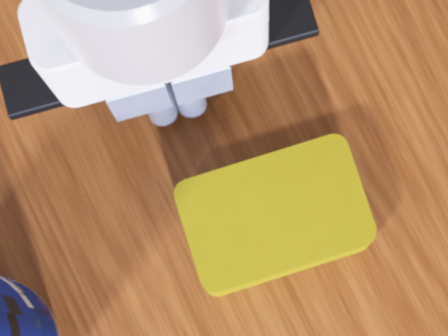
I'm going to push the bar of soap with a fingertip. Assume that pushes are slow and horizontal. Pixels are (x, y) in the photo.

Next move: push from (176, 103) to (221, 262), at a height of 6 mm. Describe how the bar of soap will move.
It slides, and turns counterclockwise by about 45° (seen from above).

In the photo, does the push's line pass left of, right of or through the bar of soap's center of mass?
Left of it

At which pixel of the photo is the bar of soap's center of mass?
(274, 216)

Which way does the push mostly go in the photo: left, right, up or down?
down
